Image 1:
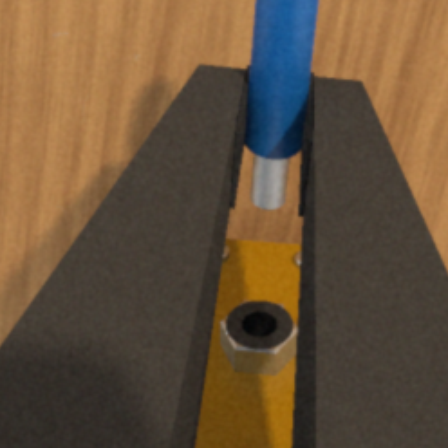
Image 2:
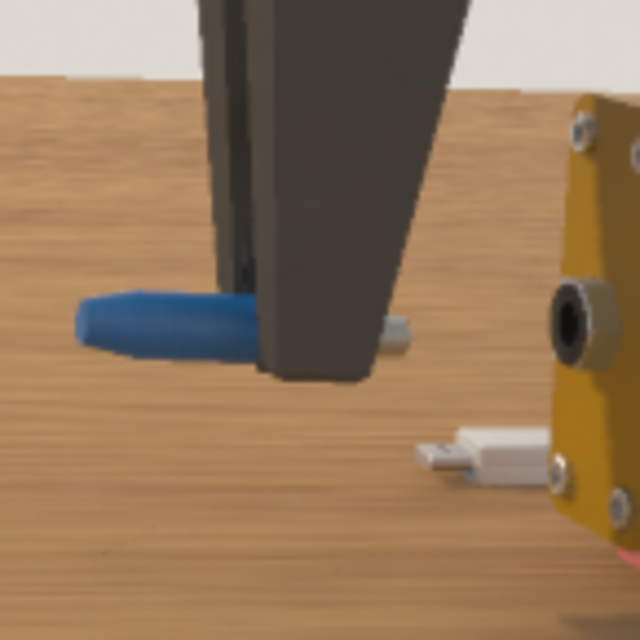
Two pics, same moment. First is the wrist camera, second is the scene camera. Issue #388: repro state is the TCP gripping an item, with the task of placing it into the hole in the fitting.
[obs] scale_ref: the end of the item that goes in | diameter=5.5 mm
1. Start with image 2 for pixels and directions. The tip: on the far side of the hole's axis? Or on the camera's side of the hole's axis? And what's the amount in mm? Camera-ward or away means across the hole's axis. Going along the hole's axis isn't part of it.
far side, 1 mm
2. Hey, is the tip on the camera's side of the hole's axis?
no
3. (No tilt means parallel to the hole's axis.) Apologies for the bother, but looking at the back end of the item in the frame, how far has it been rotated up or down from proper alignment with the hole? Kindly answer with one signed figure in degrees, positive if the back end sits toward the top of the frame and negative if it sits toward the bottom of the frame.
+4°
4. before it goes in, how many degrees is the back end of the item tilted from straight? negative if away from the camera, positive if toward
-4°
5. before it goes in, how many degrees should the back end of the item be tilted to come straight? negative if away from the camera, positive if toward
+4°
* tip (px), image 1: (267, 202)
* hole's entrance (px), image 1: (259, 324)
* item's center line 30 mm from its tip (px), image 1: (284, 28)
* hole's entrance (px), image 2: (568, 324)
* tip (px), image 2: (406, 337)
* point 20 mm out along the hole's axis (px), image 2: (428, 327)
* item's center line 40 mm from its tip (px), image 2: (104, 323)
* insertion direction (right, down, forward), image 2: [0.92, -0.01, 0.39]
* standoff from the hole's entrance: 22 mm
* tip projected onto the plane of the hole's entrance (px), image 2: (563, 333)
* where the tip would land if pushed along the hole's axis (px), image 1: (267, 318)
